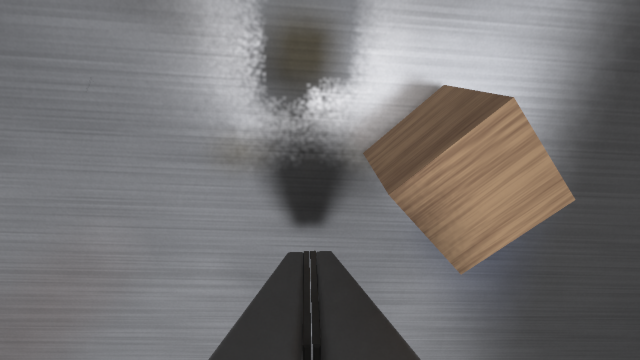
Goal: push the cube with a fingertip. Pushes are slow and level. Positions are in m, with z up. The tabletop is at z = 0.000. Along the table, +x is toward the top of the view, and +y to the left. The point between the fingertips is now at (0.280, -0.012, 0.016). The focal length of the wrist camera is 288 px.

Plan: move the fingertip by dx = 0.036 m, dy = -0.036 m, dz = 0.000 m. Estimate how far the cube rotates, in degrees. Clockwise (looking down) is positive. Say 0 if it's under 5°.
42

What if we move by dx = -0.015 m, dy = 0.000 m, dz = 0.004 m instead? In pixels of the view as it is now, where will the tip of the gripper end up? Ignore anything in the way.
(310, 316)
